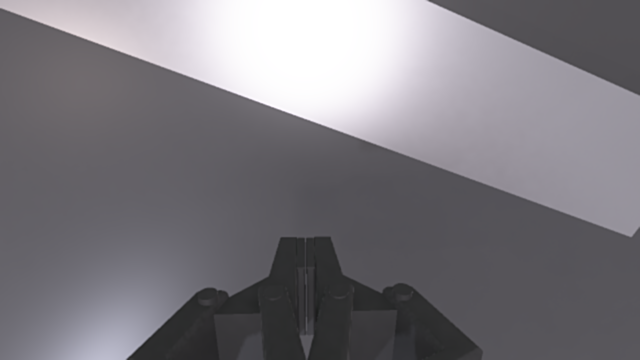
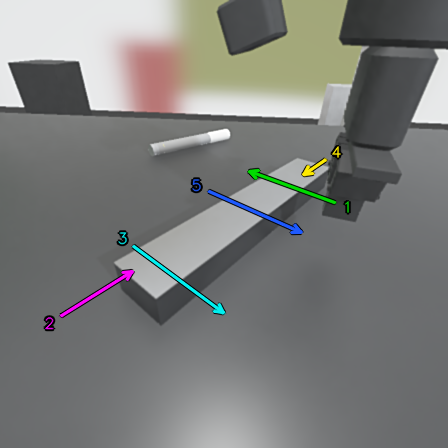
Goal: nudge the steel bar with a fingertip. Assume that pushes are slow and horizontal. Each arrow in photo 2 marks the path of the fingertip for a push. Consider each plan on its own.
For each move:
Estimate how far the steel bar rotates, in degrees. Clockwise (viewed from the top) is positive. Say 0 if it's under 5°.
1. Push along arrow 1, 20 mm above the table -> -33
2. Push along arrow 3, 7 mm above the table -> -29
